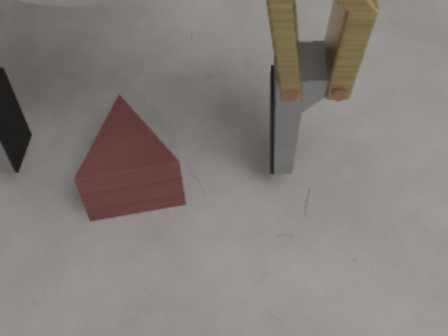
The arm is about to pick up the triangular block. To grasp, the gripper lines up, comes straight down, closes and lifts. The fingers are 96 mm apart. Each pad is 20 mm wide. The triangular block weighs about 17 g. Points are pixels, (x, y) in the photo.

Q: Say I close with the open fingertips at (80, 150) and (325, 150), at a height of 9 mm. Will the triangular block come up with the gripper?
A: Yes
